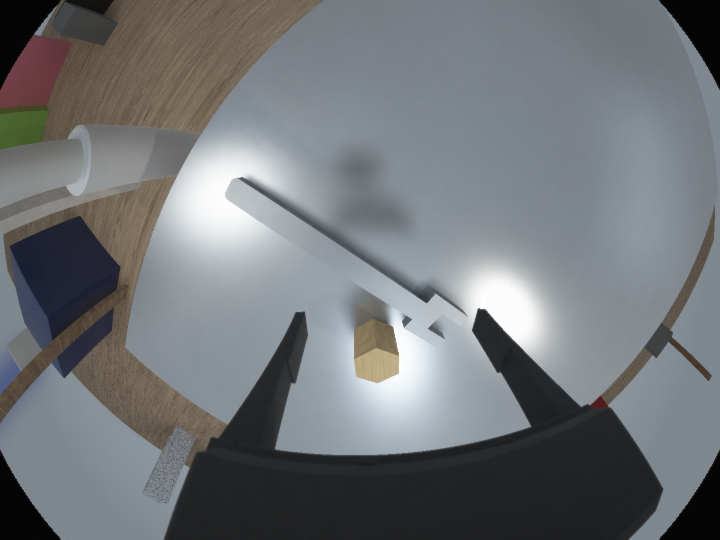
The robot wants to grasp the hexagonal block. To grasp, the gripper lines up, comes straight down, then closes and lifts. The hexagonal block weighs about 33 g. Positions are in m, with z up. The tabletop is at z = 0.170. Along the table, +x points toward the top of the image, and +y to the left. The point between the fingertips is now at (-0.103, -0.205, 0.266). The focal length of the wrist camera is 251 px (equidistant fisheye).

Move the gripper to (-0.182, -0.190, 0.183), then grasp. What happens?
It's held firmly, and lifts cleanly.

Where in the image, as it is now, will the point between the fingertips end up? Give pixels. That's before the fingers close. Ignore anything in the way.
(361, 342)
